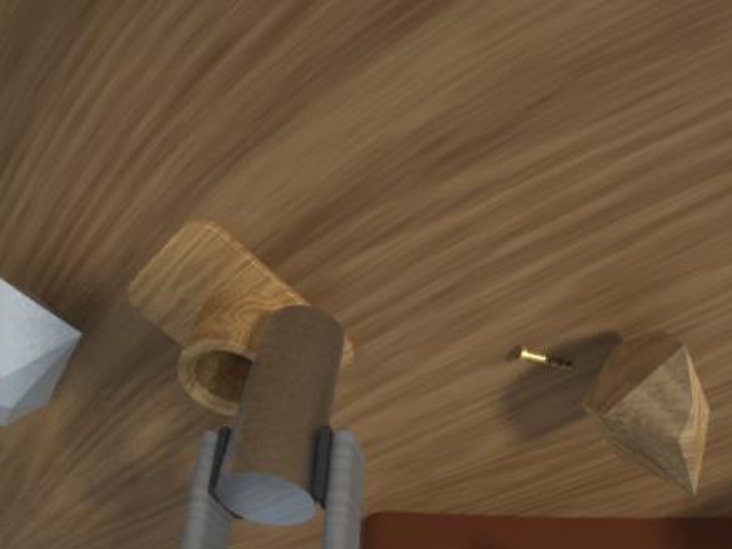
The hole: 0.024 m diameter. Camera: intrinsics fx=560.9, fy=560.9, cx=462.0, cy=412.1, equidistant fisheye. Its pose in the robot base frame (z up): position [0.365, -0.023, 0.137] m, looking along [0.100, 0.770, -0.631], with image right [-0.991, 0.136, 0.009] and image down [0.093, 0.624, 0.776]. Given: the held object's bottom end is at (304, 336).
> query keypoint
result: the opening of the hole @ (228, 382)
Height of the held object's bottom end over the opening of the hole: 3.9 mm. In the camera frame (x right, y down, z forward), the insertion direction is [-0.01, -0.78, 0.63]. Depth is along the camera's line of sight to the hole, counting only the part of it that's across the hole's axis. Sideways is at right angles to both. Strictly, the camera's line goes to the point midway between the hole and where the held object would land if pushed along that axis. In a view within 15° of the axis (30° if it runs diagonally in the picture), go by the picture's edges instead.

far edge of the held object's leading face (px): (294, 362)
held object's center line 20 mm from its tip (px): (289, 393)
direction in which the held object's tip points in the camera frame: [-0.01, -0.77, 0.64]
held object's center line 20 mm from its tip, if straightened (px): (289, 394)
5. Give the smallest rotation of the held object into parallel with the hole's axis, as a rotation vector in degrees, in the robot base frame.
[0, 0, 0]
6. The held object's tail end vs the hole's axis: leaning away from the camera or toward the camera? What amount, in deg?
0°
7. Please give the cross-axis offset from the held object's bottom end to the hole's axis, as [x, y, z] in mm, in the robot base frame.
[32.5, 17.1, 0.0]
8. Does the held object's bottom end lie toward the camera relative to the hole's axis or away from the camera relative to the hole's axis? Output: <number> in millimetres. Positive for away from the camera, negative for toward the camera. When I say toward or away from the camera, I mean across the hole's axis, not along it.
-33
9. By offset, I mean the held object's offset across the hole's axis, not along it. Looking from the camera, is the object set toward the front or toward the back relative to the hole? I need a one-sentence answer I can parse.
It is set toward the front.
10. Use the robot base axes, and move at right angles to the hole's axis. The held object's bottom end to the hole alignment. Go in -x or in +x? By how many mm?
33 mm +x
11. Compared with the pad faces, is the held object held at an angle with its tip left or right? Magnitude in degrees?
0°
